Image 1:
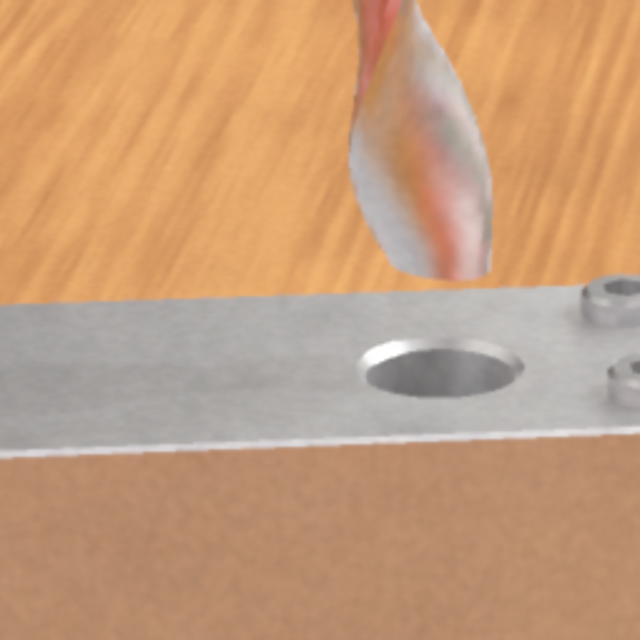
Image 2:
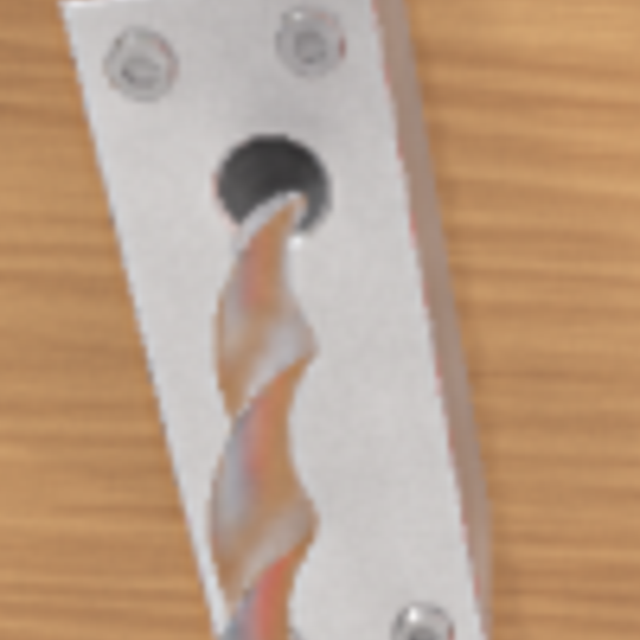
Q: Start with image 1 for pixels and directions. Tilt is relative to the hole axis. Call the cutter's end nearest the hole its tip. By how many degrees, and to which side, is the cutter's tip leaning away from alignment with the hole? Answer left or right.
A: 10 degrees, right
